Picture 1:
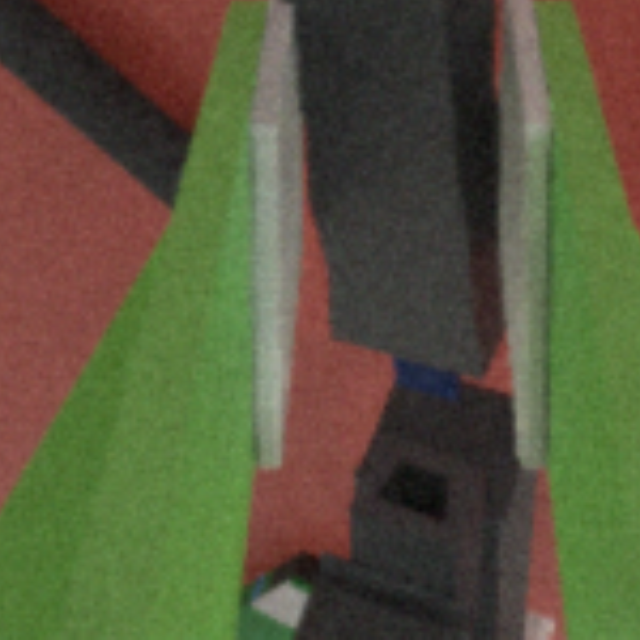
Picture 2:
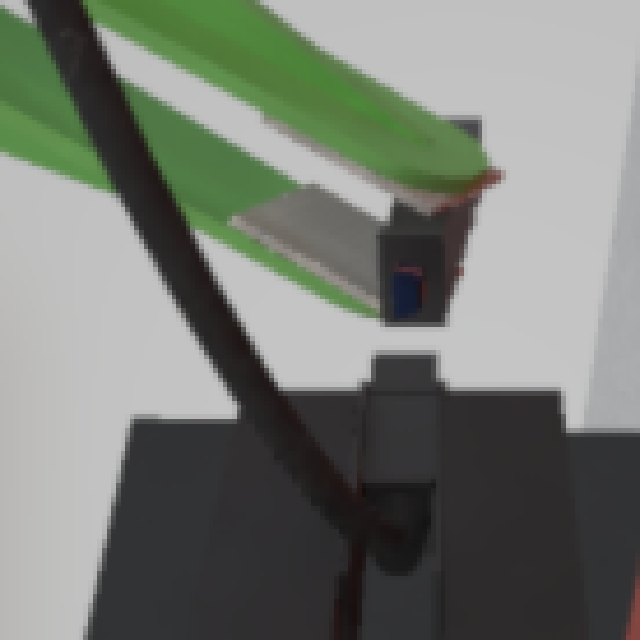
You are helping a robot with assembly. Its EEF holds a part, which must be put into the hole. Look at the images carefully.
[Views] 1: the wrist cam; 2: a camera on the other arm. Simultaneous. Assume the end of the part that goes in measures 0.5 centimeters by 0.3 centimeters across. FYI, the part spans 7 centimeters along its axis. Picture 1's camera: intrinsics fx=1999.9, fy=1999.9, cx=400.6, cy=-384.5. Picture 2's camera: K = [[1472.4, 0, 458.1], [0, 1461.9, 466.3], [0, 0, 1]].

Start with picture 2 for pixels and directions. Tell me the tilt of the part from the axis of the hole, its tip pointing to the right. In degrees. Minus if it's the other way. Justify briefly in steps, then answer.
Tip at (405, 300)
30 mm back along its center line: (432, 225)
If it were straight, that would be at (411, 198)
The difference has a component of 21.9 px to the right
At about 7.35 px/mm, that's 21.9 / 7.35 = 3.0 mm
Its tail end leans asin(3.0 / 30) = 6° that way, so its tip points to the left
So: -6

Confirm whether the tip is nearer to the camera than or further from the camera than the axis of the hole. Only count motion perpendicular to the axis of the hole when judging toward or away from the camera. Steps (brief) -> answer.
Picture 2: tip at (405, 300), hole at (406, 390)
Picture 1: tip at (434, 378), hole at (417, 488)
Let g be the gap along the axis, d the offset away from picture 2's camera, and s the offset to the right in picture 2
s ≈ -0.7 mm
In picture 2 it looks 10.6 mm out along the axis: 0.52 g - 0.86 d = 10.6
In picture 1 it looks 7.6 mm out along the axis: 0.47 g + 0.23 d + 0.85 s = 7.6
Solving: g = 18.1 mm, d = -1.4 mm
So: Nearer

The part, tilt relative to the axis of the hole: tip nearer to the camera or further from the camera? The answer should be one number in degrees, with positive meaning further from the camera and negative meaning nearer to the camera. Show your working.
Tip at (405, 300)
30 mm back along its center line: (432, 225)
If it were straight, that would be at (411, 198)
The difference has a component of 24.8 px further from the camera
At about 6.75 px/mm, that's 24.8 / 6.75 = 3.7 mm
Its tail end leans asin(3.7 / 30) = 7° that way, so its tip points nearer to the camera
So: -7

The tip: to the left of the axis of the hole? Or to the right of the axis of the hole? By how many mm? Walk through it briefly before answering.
Tip at (405, 300), hole at (406, 390)
Gap along the axis ≈ 18.1 mm
Pushed straight in, it lands at (400, 378)
Its miss has a component of 6.7 px to the left
Scale that way ≈ 9.21 px/mm
Offset = 6.7 / 9.21 = 0.7 mm
So: Left, 0.7 mm
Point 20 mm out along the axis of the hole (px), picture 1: (418, 350)
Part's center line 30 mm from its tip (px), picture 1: (397, 84)
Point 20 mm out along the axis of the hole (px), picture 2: (411, 304)
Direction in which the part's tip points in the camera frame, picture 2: [-0.09, 0.45, -0.89]
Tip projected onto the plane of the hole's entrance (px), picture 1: (432, 501)

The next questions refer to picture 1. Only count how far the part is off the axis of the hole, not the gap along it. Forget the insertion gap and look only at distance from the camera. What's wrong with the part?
Too close to the camera.
